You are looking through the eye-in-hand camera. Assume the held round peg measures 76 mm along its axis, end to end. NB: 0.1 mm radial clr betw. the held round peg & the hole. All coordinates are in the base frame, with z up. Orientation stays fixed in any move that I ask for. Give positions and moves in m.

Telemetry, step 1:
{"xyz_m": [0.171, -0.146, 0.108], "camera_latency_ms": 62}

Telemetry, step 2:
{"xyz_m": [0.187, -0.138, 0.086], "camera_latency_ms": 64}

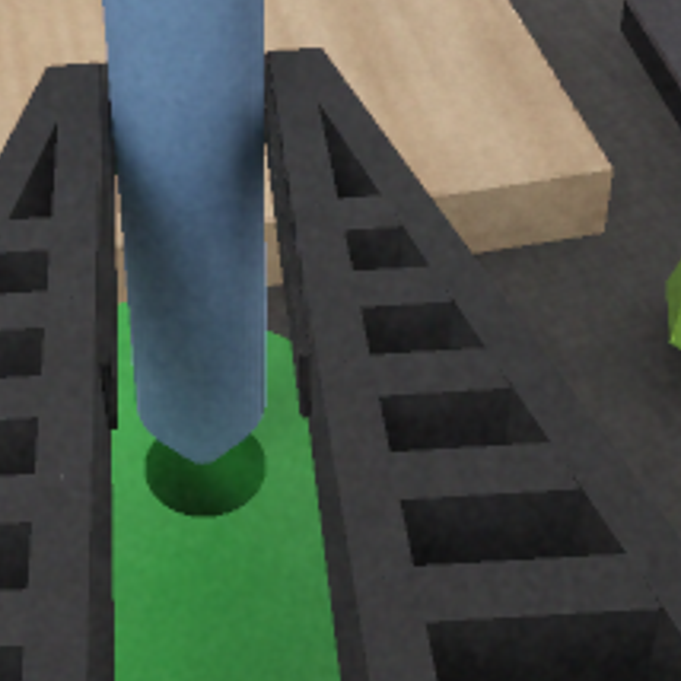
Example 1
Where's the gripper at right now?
[0.187, -0.138, 0.086]

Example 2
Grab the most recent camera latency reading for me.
64 ms

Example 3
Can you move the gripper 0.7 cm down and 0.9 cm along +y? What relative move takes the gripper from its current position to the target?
[0.000, 0.009, -0.007]
